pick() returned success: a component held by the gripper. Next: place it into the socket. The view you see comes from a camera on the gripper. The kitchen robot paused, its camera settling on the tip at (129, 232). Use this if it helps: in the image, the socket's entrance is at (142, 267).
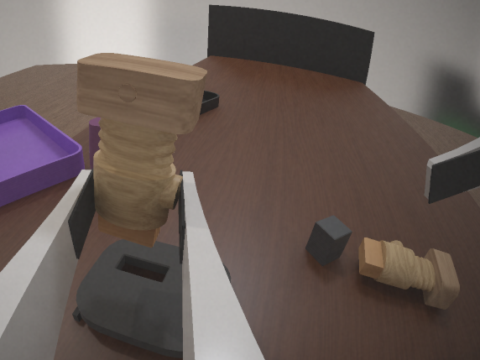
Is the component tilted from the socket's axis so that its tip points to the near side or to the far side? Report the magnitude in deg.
Far side, 3 degrees

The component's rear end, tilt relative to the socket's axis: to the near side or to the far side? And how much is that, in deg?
Near side, 3 degrees

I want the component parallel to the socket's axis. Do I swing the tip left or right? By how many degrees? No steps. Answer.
Right, 6 degrees

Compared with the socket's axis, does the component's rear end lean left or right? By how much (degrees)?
Right, 6 degrees

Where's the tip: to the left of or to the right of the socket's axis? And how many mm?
Left, 5.0 mm

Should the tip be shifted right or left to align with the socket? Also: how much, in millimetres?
Right, 5.0 mm

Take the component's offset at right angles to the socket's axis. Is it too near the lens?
Yes

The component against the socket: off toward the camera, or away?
toward the camera

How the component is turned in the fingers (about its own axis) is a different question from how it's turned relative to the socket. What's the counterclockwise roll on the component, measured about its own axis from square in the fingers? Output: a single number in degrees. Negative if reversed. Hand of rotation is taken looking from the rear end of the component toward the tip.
-15

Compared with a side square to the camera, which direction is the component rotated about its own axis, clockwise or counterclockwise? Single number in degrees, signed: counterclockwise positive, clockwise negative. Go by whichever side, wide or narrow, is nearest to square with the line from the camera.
-19

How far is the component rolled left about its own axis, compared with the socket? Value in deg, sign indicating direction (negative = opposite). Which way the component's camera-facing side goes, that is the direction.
-3

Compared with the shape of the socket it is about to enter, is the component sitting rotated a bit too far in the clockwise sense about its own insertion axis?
No

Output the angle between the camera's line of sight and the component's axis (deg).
45 degrees

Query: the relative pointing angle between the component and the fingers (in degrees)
86 degrees

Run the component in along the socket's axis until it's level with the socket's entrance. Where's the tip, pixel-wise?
(133, 276)
